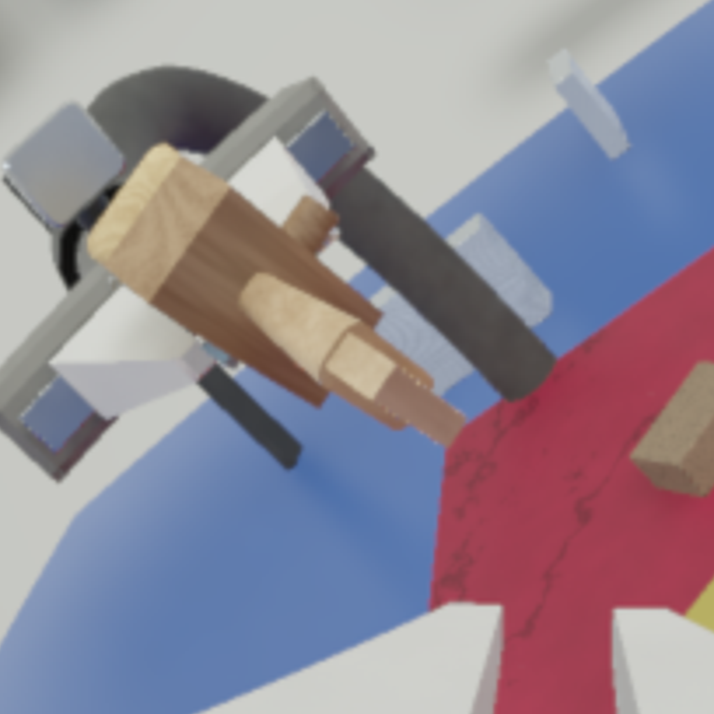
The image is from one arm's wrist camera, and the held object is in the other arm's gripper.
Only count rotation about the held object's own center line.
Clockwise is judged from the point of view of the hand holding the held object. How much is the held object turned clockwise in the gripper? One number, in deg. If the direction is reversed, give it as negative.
12
